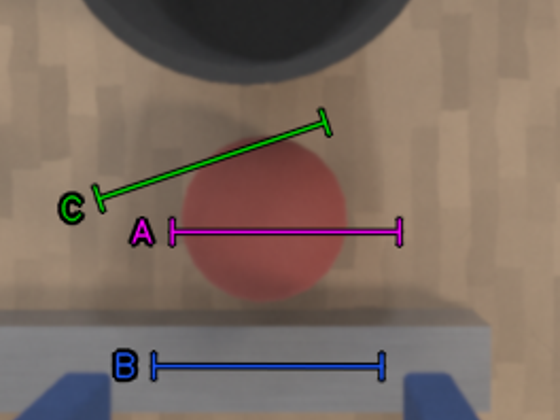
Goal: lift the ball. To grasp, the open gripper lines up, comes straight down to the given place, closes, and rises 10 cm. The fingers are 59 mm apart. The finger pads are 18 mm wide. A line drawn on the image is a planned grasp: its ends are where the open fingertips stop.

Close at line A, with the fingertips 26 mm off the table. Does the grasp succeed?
Yes.
